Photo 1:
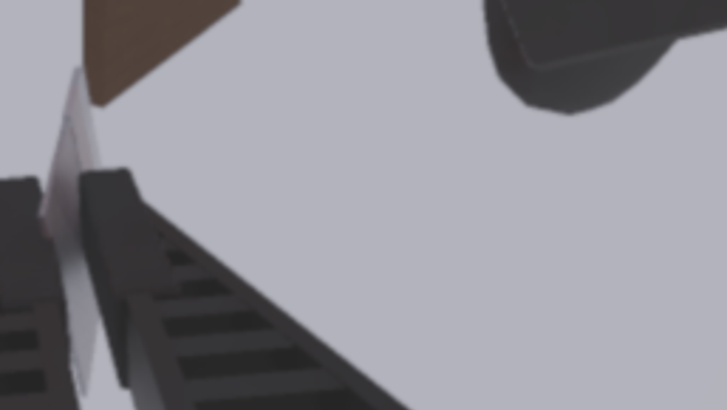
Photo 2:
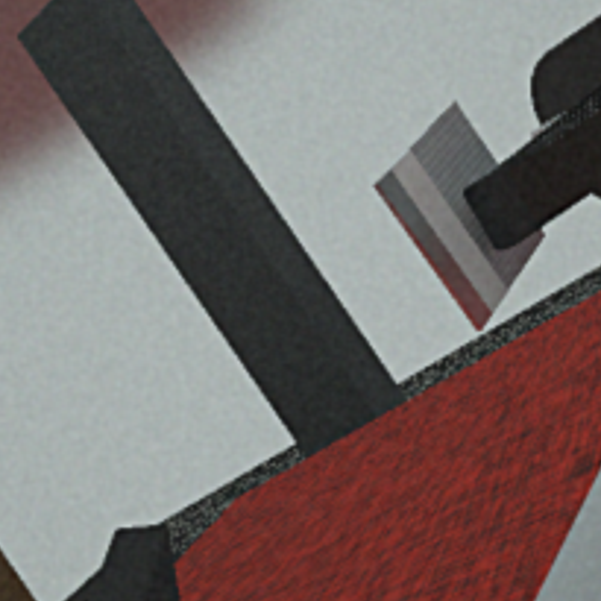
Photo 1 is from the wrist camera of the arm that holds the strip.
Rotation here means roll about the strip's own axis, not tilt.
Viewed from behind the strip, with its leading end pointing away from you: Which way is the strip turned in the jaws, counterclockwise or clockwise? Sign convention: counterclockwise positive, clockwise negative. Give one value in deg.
8
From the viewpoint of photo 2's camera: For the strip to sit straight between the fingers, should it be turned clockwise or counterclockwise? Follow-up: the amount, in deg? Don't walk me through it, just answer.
Counterclockwise, 8°
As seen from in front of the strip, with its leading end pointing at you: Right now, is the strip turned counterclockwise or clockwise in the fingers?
Clockwise
